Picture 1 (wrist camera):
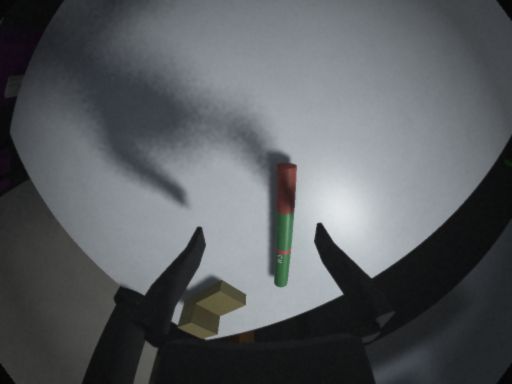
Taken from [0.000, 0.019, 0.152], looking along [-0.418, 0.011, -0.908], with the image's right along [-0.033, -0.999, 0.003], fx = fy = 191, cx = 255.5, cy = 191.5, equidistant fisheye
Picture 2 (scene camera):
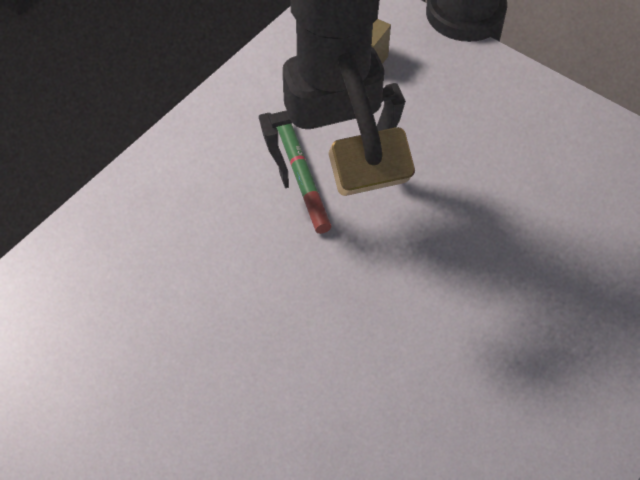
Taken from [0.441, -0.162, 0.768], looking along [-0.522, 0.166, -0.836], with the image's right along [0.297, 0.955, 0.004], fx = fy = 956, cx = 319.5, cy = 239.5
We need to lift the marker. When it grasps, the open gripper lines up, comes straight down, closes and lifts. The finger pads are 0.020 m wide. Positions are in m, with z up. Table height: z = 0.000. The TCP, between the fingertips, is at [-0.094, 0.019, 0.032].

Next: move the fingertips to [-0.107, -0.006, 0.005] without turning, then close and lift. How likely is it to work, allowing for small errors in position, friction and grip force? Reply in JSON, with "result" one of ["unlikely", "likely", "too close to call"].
{"result": "likely"}
